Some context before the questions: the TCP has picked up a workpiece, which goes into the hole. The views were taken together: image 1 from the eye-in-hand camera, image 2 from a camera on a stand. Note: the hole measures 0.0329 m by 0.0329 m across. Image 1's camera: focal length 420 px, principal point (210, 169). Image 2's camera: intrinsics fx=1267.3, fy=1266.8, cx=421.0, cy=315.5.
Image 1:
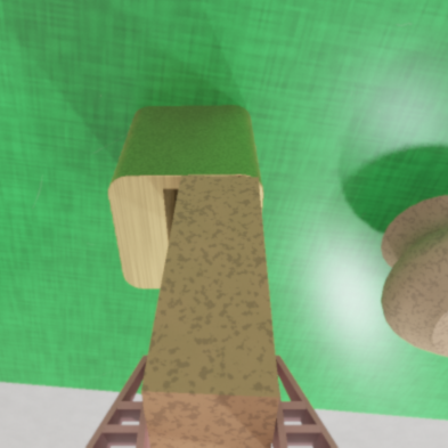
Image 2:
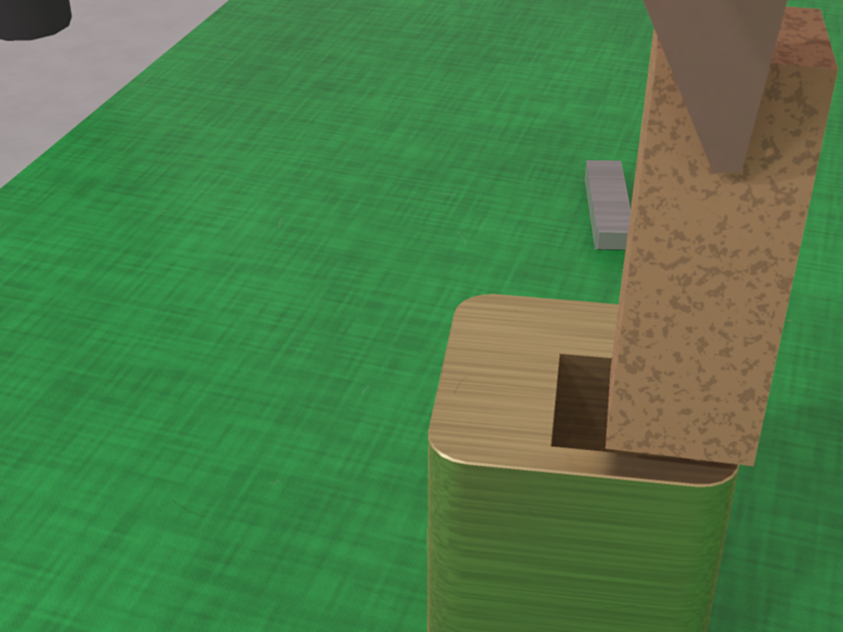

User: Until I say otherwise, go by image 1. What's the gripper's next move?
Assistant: Swing the workpiece's tail end 2 deg right, pivoting on its tip. Shift the workpiece 0.59 cm left and 0.99 cm to the far side. Then slide it straight in.
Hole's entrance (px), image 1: (204, 219)
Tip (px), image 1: (219, 206)
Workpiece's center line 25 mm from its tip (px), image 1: (217, 250)
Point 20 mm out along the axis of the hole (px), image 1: (204, 253)
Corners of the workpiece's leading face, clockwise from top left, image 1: (181, 175), (258, 177), (254, 235), (183, 233)
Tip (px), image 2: (678, 413)
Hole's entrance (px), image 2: (630, 404)
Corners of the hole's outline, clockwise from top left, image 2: (559, 353), (704, 366), (710, 461), (550, 446)
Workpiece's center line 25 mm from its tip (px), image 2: (694, 314)
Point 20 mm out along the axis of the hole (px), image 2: (639, 330)
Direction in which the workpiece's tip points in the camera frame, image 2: [-0.02, 0.84, 0.54]
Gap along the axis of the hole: 0.37 cm
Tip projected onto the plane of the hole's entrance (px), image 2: (676, 426)
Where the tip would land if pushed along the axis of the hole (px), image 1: (219, 201)
